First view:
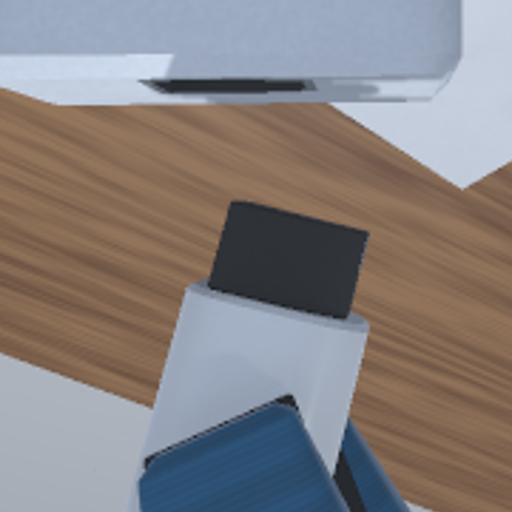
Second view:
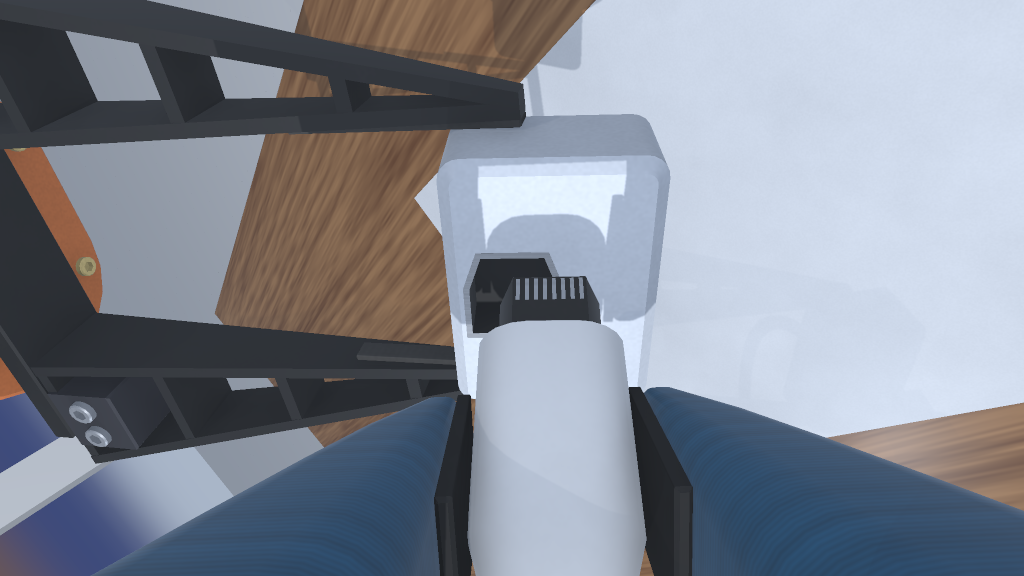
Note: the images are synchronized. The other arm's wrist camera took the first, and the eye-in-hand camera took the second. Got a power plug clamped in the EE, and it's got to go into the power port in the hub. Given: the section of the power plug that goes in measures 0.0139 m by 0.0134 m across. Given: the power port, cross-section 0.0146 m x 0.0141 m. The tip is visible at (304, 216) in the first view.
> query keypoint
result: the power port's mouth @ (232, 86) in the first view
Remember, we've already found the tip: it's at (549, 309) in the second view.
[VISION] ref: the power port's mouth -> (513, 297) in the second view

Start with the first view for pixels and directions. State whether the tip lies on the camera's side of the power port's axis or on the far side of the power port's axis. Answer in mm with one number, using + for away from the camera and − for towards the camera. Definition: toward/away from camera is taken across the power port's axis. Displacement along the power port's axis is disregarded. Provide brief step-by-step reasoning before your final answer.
The first view: tip at (304, 216), power port at (232, 86)
The second view: tip at (549, 309), power port at (513, 297)
Let g be the gap along the axis, d the offset away from the first view's camera, and s the offset to the right in the first view
s ≈ 7.5 mm
In the first view it looks 13.3 mm out along the axis: 1.0 g + 0.09 d = 13.3
In the second view it looks 5.0 mm across the axis (right is positive): 1.0 d + 0.02 s = 5.0
Solving: g = 12.9 mm, d = 4.8 mm
So: 4.8
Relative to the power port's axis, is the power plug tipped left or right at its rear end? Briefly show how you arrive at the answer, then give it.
Tip at (304, 216)
10 mm back along its center line: (278, 314)
If it were straight, that would be at (302, 317)
The difference has a component of 24.4 px left
At about 9.91 px/mm, that's 24.4 / 9.91 = 2.5 mm
Its rear end leans asin(2.5 / 10) = 14° that way, so its tip points right
So: Left
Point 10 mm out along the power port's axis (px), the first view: (230, 187)
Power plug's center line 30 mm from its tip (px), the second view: (555, 528)
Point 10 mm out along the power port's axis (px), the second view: (512, 336)
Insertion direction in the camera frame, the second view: [0.03, -0.57, 0.82]
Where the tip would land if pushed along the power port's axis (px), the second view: (547, 259)
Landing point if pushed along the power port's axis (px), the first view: (305, 90)
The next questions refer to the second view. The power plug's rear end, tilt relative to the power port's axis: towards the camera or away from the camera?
Away
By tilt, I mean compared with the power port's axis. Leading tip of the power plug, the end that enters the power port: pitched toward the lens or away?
Toward the lens
